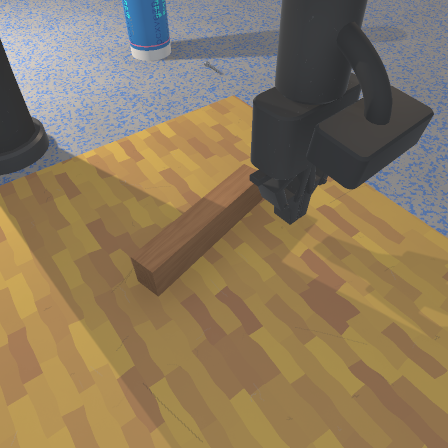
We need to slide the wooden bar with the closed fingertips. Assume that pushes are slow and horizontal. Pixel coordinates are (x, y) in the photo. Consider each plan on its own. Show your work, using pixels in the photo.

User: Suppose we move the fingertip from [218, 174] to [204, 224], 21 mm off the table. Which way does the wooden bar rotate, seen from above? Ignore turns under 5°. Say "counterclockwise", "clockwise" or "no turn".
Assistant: Center of mass: [205, 224]
The line of the push goes through the center of mass.
The fingertip meets that side 61° from head-on, so it slides along it, and the force ends up left of the center of mass.
That turns it clockwise.
Answer: clockwise

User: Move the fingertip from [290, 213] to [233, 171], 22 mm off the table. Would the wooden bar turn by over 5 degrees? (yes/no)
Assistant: Center of mass: [205, 224]
Looking along the push, its line passes 60 mm right of the center of mass.
Pushing on the right turns it counterclockwise.
Answer: yes

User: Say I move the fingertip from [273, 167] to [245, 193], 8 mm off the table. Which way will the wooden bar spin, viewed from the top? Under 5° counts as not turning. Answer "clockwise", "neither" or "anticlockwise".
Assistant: Center of mass: [205, 224]
The line of the push goes through the center of mass.
That leaves almost no lever to turn it.
Answer: neither
